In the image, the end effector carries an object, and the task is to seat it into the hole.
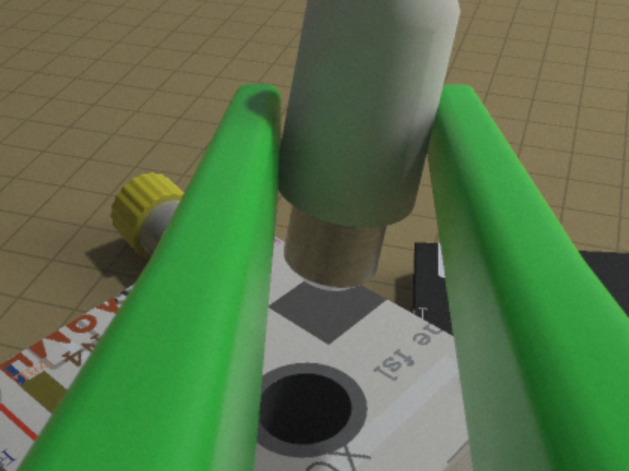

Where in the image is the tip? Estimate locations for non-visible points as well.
(327, 270)
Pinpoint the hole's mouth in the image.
(304, 407)
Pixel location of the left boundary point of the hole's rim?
(257, 408)
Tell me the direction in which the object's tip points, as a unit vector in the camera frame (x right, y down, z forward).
[-0.18, 0.93, 0.32]
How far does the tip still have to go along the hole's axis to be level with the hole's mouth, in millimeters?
25.6 mm
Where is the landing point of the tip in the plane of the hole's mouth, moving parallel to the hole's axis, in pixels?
(327, 405)
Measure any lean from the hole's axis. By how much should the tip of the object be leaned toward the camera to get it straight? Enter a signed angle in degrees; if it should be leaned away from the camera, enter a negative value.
-2°
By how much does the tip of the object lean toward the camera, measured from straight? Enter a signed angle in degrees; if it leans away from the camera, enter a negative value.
2°
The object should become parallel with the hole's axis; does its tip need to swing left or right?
right
